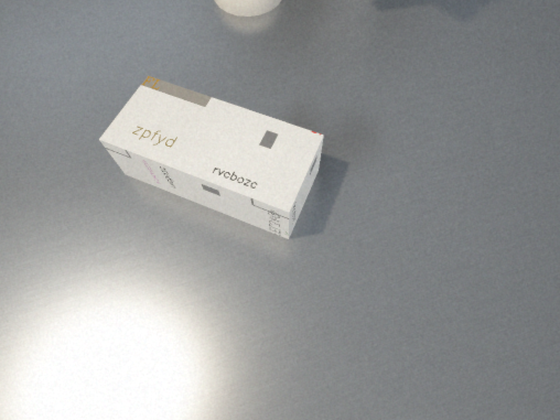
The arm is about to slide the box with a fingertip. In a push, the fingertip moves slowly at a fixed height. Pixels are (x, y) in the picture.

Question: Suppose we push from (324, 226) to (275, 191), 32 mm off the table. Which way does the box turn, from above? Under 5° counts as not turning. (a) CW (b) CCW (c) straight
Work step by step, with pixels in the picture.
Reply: In the picture, it goes mostly left.
The center of mass is at (217, 156). Projected to the push's height, it's at (215, 148).
The push's line passes through the center of mass.
Pushing left, through the center of mass, slides it with almost no turn.
Answer: c
